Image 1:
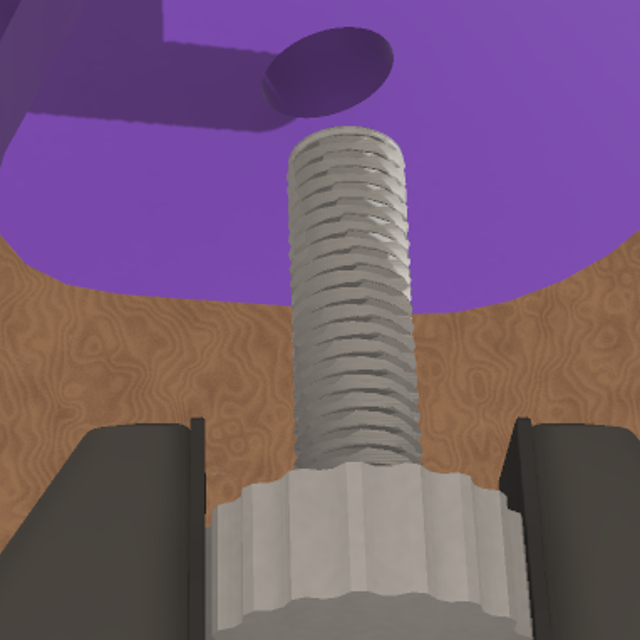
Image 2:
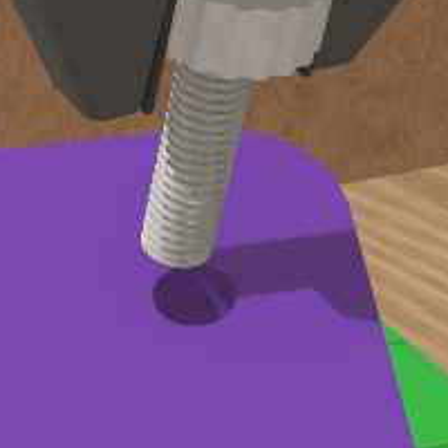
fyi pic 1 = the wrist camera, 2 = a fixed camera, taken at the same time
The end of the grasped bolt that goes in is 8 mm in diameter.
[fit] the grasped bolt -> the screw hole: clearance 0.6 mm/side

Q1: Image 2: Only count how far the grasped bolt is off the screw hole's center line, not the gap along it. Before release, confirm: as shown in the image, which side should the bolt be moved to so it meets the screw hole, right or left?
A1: Right
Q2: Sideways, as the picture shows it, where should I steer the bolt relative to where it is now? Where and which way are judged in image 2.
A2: Further right
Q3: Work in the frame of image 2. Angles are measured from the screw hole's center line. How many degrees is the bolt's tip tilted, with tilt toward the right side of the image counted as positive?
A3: -11°
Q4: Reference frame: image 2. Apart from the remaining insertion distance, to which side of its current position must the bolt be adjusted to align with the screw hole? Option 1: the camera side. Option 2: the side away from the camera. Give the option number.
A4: 1
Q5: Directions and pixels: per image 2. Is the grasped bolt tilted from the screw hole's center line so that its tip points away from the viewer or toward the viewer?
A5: Toward
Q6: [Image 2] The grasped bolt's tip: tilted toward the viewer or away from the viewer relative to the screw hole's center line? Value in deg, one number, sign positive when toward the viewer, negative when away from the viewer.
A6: 7
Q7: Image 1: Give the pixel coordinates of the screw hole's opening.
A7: [327, 73]
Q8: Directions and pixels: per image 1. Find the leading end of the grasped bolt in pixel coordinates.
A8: [345, 159]
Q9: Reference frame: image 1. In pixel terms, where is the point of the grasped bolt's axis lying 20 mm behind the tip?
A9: [356, 418]
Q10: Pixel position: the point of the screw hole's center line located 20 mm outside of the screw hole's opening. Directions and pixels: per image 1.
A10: [411, 321]
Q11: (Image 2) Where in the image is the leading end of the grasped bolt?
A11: [175, 246]
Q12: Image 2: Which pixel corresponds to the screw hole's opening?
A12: [194, 294]
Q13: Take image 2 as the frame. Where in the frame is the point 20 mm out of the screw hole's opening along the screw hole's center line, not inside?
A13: [192, 157]
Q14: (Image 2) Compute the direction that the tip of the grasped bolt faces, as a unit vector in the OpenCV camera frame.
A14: [-0.21, 0.75, 0.63]
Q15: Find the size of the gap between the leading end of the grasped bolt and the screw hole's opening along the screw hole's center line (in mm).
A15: 5
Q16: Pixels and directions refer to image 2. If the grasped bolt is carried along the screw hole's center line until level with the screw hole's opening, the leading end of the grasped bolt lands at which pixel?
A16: [176, 277]
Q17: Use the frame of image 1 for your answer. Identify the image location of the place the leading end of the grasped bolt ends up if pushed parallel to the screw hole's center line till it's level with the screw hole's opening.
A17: [326, 104]
